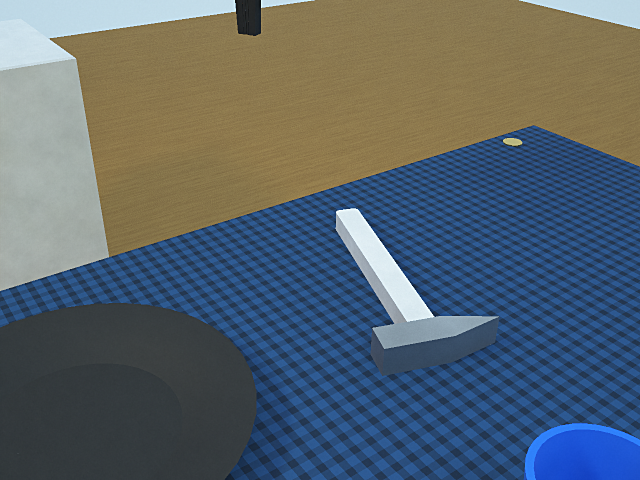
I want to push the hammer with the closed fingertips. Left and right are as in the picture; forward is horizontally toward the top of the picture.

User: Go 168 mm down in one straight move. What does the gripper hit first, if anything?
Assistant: Nothing
